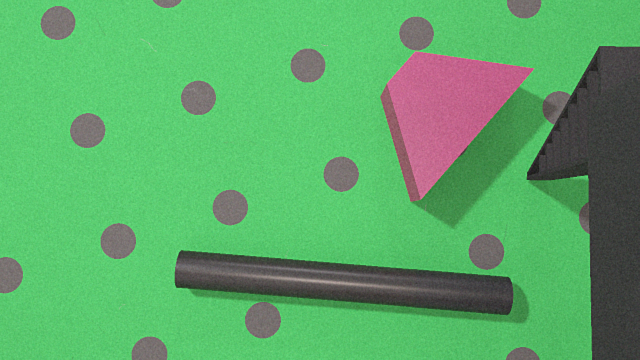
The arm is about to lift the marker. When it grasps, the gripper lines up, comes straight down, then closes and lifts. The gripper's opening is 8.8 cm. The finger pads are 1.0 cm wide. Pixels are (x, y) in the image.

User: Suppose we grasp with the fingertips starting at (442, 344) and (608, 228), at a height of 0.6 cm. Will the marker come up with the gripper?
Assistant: No
